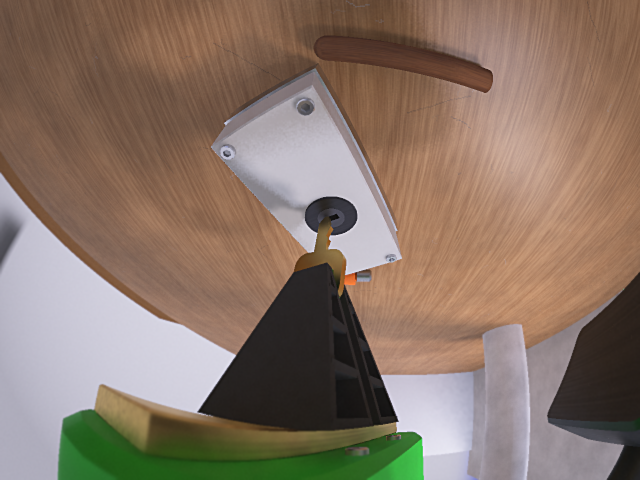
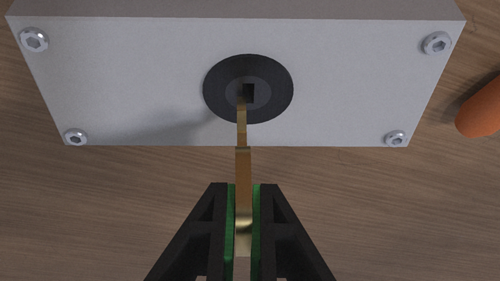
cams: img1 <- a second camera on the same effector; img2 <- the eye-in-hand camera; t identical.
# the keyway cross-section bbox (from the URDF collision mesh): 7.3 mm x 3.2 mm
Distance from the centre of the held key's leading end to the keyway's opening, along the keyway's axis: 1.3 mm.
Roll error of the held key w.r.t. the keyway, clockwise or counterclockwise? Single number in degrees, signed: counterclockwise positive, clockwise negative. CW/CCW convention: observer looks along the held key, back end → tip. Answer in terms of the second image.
0
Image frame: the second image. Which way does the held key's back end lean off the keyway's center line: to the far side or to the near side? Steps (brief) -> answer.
Tip at x=241, y=98
30 mm back along its center line: x=242, y=203
If it were straight, that would be at x=241, y=192
The difference has a component of 12.5 px to the far side
At about 2.44 px/mm, that's 12.5 / 2.44 = 5.1 mm
Its back end leans asin(5.1 / 30) = 10° that way, so its tip points to the near side
Answer: Far side
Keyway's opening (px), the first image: x=331, y=218
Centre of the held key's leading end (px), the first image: x=327, y=218
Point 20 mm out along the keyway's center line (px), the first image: x=332, y=253
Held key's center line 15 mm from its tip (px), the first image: x=323, y=245
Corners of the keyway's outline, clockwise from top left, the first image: x=322, y=218, x=336, y=213, x=339, y=217, x=325, y=223
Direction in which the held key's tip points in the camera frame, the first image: [0.15, -0.81, 0.56]
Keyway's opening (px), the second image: x=248, y=93
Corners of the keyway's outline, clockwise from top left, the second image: x=242, y=83, x=254, y=83, x=253, y=103, x=242, y=103
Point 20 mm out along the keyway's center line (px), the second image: x=249, y=150
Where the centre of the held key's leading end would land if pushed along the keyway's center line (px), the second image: x=241, y=95
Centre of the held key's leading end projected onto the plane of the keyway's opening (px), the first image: x=327, y=216
